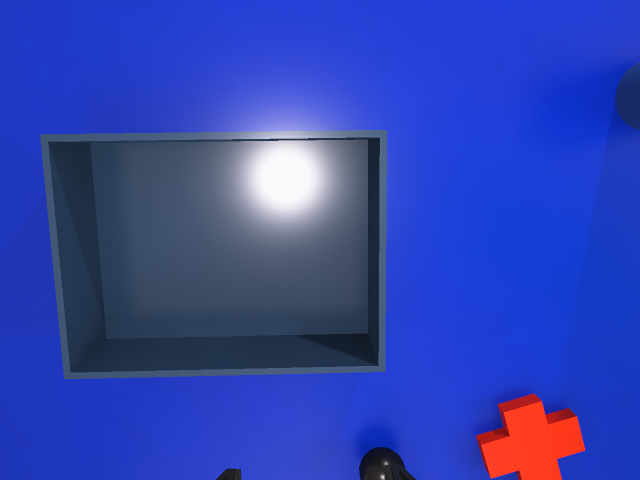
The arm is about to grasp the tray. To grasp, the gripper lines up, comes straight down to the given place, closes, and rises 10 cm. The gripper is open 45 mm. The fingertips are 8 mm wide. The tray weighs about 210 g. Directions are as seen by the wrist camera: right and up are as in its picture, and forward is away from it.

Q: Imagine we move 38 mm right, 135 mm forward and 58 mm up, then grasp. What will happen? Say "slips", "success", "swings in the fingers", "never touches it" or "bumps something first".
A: never touches it
